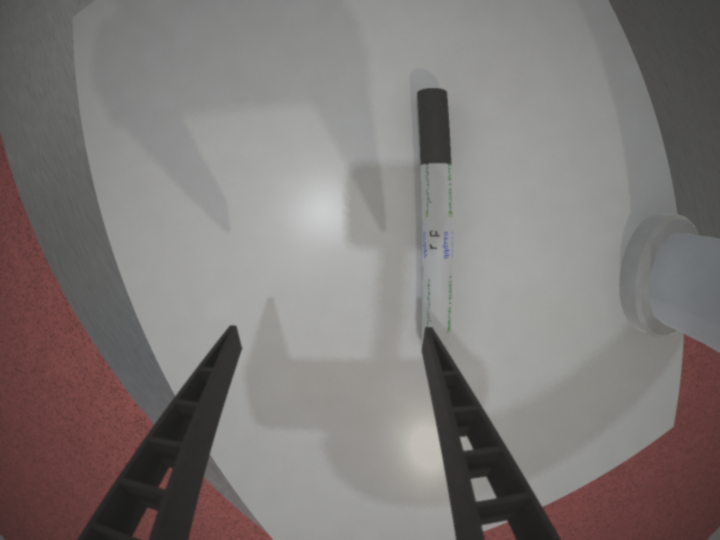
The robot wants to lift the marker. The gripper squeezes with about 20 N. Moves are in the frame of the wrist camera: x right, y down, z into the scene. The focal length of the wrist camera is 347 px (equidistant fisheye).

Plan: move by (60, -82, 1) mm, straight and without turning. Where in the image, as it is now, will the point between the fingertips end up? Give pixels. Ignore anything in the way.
(468, 151)

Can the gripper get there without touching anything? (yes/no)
yes
